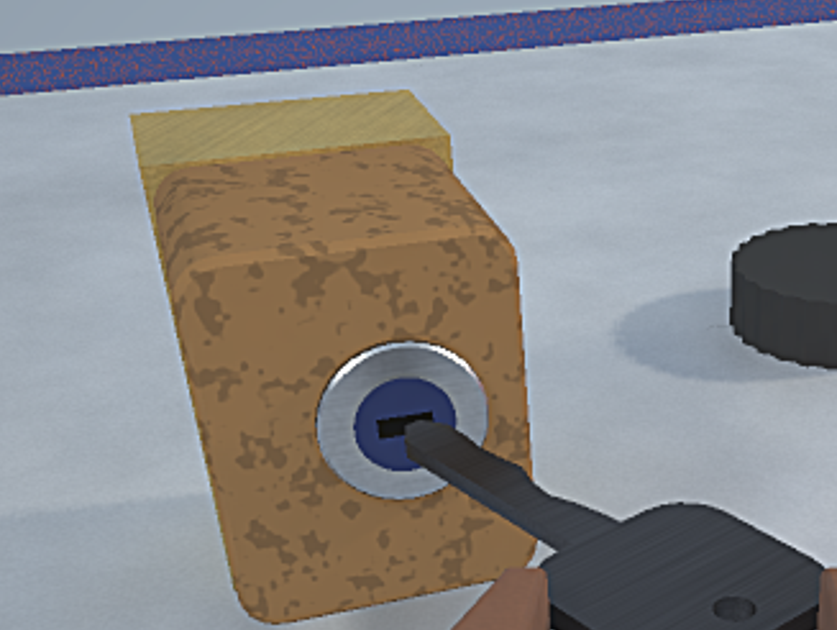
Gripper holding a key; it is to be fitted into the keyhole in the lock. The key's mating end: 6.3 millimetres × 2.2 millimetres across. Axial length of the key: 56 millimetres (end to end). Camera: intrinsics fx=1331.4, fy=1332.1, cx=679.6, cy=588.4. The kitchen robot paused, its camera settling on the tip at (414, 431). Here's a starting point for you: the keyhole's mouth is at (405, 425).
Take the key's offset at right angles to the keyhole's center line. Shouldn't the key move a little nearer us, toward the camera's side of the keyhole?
No
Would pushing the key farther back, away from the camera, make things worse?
No
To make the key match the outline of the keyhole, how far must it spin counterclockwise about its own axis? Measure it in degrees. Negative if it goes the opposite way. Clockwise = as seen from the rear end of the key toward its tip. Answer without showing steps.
0
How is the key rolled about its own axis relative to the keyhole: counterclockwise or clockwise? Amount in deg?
0°
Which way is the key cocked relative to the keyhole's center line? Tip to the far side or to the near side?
near side
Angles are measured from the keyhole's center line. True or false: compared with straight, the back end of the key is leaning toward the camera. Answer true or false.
false
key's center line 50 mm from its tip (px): (720, 614)
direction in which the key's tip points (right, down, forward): [-0.68, -0.41, 0.60]
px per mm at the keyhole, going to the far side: 7.6
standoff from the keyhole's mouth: 6.2 mm
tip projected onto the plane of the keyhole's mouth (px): (403, 408)
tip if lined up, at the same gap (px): (416, 447)
